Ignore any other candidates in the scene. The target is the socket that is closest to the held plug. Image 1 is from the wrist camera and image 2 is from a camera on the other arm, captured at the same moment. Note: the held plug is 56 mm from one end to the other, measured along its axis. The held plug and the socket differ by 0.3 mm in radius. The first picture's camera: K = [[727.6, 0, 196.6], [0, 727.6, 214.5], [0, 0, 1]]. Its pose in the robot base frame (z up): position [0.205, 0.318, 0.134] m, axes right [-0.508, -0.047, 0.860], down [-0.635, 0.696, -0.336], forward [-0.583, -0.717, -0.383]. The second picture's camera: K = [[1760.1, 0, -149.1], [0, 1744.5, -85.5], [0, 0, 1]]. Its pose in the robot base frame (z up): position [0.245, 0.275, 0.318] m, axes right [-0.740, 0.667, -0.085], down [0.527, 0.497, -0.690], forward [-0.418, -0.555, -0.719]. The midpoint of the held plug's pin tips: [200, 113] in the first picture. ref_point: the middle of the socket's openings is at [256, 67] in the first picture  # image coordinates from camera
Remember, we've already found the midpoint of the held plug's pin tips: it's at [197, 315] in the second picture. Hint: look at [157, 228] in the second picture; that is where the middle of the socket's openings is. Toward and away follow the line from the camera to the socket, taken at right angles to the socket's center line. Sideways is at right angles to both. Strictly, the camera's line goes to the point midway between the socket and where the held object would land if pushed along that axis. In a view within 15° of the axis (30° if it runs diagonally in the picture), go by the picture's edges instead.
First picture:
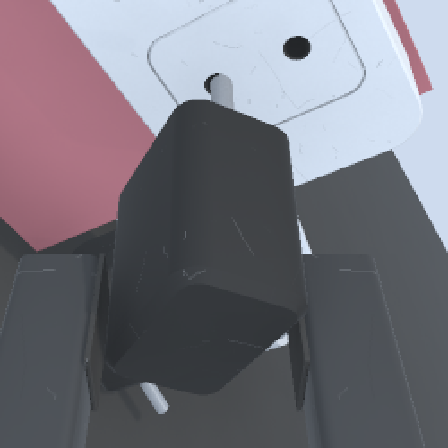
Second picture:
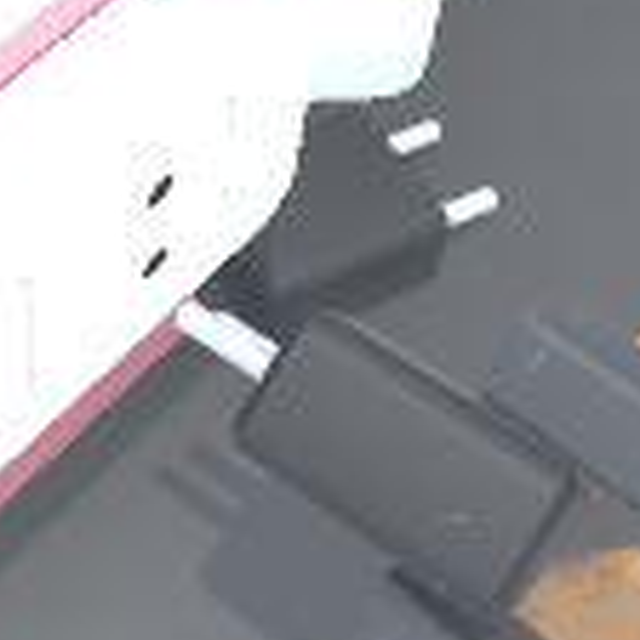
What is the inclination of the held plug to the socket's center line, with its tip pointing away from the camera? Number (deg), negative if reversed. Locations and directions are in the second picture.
-3
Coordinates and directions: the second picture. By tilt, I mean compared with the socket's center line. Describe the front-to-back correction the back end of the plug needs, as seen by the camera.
Leaning toward the camera
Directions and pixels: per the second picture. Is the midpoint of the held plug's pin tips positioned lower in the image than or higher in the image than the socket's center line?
Lower
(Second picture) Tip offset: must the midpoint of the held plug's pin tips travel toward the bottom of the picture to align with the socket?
No
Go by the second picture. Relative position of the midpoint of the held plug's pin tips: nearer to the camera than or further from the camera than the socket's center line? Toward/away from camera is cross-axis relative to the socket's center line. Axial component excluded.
Further
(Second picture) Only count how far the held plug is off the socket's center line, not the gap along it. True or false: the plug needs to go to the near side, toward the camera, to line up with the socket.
True
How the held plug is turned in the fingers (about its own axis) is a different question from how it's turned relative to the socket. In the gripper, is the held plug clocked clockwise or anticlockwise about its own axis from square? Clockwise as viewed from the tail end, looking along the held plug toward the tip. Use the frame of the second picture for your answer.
Clockwise
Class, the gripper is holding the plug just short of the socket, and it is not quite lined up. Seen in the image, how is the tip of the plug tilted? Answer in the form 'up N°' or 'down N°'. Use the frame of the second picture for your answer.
down 5°
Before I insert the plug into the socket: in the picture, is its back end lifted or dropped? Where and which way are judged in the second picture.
Lifted
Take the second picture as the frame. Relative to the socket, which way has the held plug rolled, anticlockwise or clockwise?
Anticlockwise
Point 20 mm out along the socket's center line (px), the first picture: [257, 123]
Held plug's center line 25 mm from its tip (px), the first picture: [200, 202]
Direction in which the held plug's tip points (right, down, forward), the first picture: [0.00, -0.76, 0.65]
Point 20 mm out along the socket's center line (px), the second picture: [266, 312]
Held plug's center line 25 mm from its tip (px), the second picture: [344, 413]
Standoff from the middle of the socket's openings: 9.0 mm
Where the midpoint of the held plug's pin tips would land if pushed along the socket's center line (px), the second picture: [151, 278]
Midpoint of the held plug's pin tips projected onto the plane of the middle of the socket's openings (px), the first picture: [202, 89]
